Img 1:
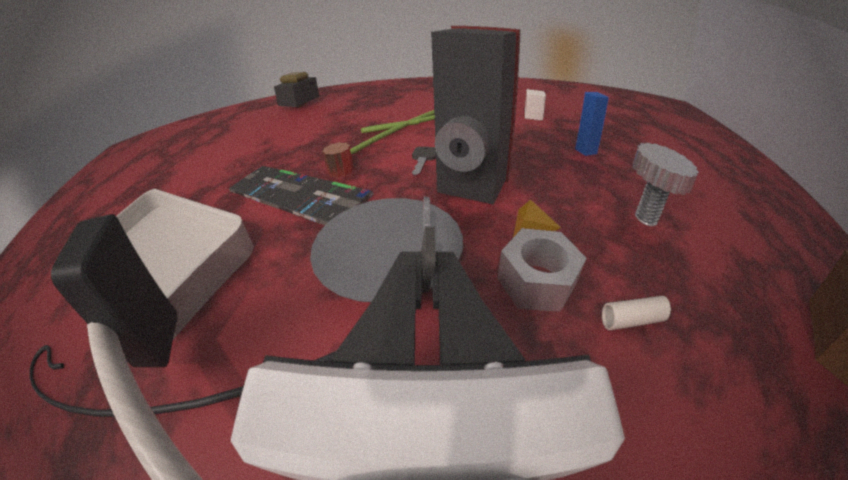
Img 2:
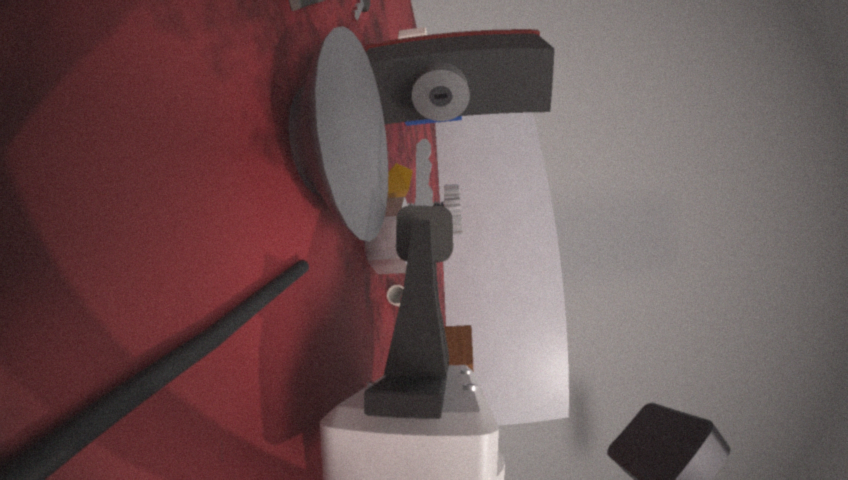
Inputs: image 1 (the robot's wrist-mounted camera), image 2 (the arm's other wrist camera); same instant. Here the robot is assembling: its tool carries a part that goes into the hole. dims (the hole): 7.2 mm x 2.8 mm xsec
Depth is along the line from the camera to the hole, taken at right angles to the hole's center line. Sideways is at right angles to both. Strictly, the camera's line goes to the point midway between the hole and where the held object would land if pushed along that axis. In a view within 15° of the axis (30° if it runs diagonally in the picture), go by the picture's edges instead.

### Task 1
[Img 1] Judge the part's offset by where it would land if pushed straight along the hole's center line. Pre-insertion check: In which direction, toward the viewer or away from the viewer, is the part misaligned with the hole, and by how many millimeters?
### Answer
Away from the viewer, 6 mm

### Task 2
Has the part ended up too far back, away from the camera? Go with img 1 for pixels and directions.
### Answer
Yes

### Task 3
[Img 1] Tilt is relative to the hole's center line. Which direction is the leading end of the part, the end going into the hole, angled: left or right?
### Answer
left

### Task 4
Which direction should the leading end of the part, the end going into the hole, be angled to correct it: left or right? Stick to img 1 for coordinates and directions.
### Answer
right

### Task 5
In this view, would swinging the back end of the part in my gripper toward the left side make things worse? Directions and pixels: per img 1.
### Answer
No

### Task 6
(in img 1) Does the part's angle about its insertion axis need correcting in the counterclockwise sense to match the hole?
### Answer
Yes.
